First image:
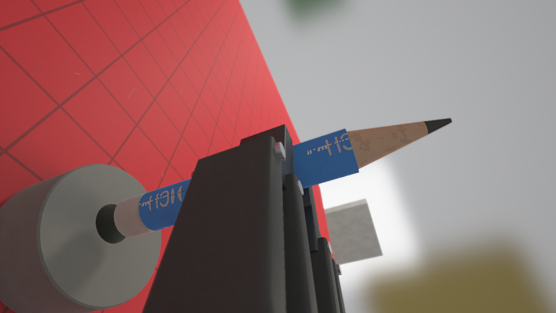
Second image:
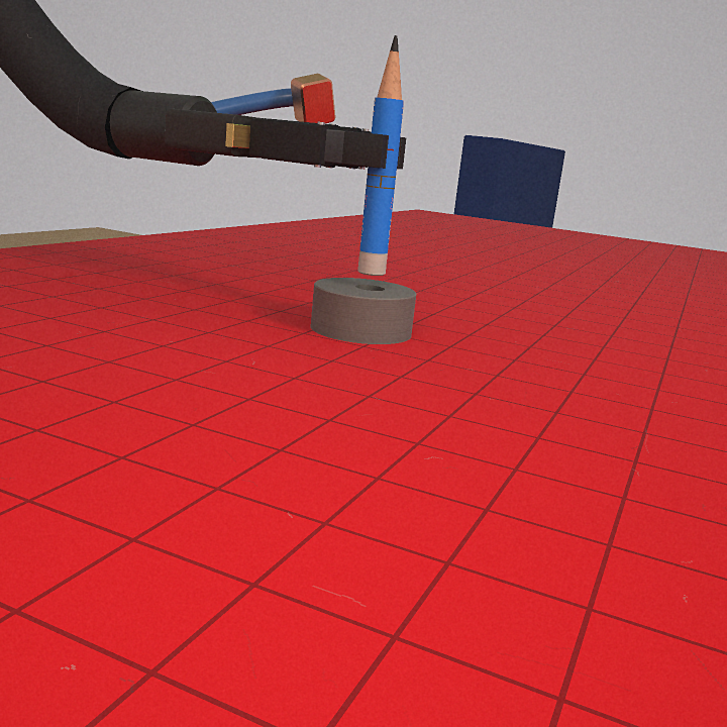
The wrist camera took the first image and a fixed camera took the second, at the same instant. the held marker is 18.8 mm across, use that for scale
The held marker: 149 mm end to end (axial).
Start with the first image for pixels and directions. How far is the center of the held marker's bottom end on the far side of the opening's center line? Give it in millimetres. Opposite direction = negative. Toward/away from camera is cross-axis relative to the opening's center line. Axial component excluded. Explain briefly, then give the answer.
The first image: leading end at [128, 218], opening at [113, 223]
The second image: leading end at [371, 273], opening at [370, 287]
Let g be the gap along the axis, d the offset away from the first image's camera, and s the offset downward in the first image
s ≈ -0.1 mm
In the first image it looks 6.4 mm out along the axis: 0.71 g + 0.71 d = 6.4
In the second image it looks 9.7 mm out along the axis: 0.98 g - 0.16 d - 0.08 s = 9.7
Solving: g = 9.8 mm, d = -0.8 mm
Final answer: -0.8
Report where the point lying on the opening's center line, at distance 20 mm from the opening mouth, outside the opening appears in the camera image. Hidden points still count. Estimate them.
[146, 213]
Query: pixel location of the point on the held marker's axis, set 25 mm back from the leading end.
[171, 205]
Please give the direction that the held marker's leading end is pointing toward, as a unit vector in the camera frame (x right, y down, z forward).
[-0.93, 0.30, 0.22]
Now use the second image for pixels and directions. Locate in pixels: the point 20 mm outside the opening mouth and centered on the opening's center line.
[373, 258]
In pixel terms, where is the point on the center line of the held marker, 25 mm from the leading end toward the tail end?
[375, 236]
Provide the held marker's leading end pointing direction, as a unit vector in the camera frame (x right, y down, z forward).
[-0.10, 0.95, 0.28]
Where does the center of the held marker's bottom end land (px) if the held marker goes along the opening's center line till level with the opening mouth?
[370, 287]
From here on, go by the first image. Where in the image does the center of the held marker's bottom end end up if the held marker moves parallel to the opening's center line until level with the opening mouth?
[112, 223]
